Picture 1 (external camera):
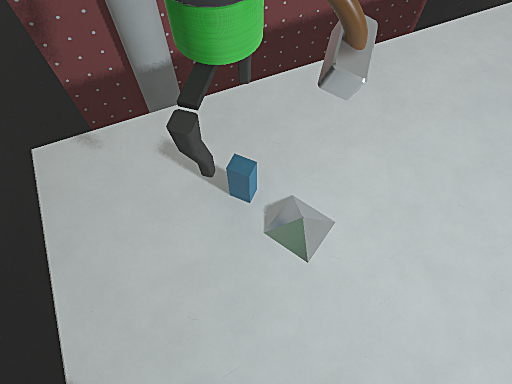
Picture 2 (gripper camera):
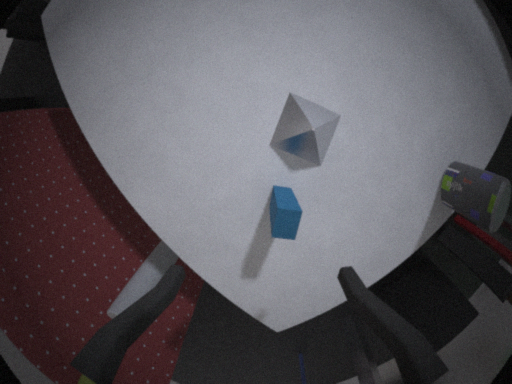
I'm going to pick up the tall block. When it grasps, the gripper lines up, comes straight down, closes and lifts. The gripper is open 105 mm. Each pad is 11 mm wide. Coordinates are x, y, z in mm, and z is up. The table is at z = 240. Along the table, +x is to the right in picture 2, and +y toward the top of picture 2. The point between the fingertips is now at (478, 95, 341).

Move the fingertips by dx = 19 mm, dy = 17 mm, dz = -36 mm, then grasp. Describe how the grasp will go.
The fingers miss it, and close on air.
